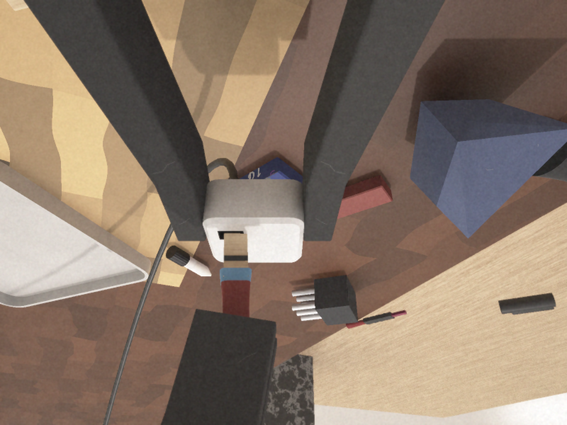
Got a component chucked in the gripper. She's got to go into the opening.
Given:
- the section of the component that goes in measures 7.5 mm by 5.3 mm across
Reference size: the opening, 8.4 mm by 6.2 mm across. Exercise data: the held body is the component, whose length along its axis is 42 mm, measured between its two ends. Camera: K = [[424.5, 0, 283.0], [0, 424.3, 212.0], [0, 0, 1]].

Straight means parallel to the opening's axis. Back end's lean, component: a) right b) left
a

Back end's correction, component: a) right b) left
b

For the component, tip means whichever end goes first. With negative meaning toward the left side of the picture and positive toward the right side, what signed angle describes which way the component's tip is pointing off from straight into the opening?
-3°

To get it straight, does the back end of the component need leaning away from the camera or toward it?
Away from the camera

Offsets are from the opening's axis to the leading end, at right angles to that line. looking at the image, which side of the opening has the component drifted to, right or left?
right

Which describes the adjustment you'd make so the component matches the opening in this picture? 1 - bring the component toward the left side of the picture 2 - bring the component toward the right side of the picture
1
